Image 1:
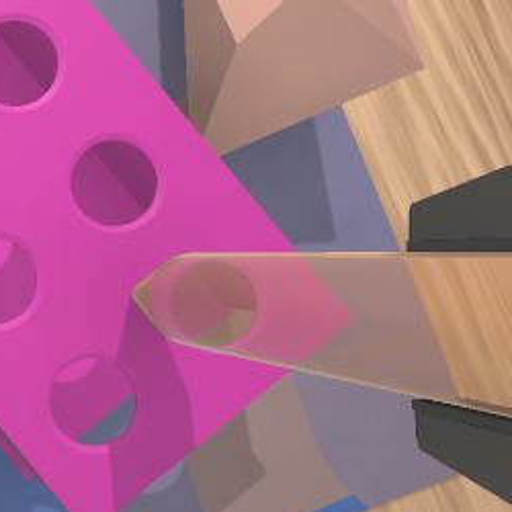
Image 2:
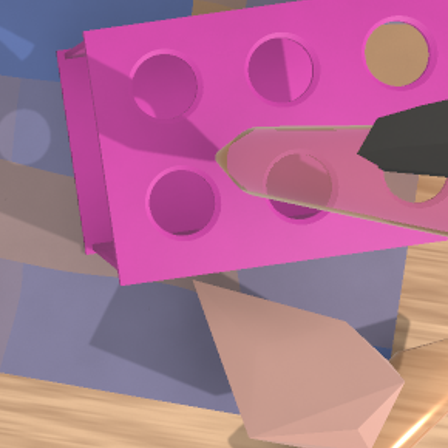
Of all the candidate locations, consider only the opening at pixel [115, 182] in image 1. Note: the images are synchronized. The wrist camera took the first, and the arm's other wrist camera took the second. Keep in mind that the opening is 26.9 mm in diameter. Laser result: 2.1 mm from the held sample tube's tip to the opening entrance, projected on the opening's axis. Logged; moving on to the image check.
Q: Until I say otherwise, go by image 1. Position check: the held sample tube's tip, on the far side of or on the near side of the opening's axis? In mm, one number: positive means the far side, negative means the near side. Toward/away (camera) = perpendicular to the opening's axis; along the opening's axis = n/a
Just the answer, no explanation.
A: 4.9

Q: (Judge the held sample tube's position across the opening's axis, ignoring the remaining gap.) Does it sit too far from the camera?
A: Yes.

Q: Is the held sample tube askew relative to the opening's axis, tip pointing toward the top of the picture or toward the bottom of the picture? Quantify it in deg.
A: 0°

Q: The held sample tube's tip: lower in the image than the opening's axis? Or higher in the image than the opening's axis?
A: lower

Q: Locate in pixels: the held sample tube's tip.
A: x=142, y=294

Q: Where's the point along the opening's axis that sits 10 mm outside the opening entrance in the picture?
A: x=135, y=178

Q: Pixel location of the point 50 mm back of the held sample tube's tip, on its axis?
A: x=282, y=309

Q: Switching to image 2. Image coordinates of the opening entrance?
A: x=300, y=186

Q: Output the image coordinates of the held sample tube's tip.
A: x=222, y=157

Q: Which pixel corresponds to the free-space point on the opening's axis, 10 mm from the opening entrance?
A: x=321, y=190

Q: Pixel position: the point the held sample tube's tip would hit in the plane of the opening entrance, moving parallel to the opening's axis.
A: x=219, y=157

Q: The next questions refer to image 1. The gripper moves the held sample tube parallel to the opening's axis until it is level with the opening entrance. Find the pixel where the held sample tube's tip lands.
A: x=138, y=293
